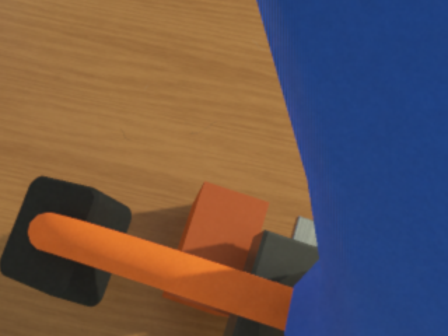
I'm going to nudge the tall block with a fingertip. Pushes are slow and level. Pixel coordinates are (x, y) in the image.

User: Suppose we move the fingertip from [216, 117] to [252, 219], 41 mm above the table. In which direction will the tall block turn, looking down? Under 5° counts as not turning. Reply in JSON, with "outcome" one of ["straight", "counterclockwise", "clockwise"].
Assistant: {"outcome": "clockwise"}
